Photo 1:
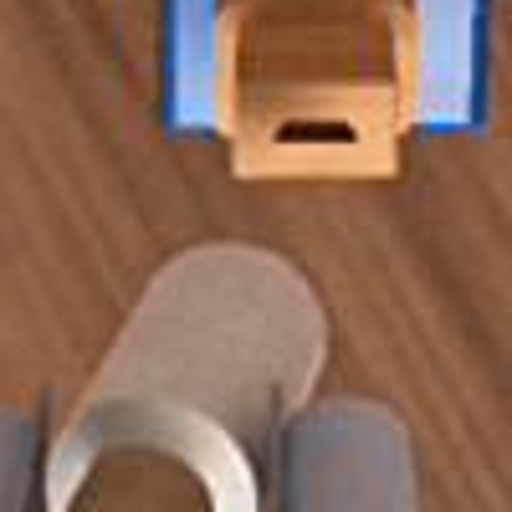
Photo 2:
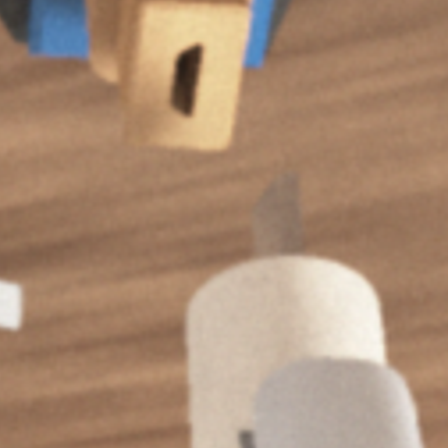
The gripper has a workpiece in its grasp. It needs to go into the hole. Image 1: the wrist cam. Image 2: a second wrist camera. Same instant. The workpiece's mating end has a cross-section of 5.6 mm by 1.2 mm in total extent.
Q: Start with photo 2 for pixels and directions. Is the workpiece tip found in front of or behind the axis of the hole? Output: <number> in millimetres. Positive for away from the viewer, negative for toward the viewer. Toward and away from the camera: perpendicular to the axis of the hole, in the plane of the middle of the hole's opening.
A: 4.6

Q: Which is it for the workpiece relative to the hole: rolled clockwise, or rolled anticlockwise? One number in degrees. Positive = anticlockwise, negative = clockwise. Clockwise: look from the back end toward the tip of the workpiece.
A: -17

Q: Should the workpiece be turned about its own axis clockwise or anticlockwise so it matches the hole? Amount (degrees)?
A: Anticlockwise, 17°

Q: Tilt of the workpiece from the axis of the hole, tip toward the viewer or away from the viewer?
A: Toward

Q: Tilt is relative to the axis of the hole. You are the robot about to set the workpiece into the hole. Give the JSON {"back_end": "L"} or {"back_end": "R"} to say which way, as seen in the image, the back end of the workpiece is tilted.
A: {"back_end": "L"}
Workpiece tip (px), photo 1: (270, 257)
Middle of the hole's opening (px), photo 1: (315, 131)
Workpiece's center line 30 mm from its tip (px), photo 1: (149, 497)
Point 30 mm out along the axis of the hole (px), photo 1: (320, 338)
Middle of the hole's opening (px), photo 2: (185, 80)
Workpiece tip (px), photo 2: (271, 193)
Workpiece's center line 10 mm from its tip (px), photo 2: (281, 310)
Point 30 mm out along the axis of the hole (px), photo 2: (223, 363)
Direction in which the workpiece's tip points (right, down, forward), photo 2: [0.02, -0.78, 0.63]
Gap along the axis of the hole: 8.5 mm
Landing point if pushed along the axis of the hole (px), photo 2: (258, 122)
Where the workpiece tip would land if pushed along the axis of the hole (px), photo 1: (271, 202)
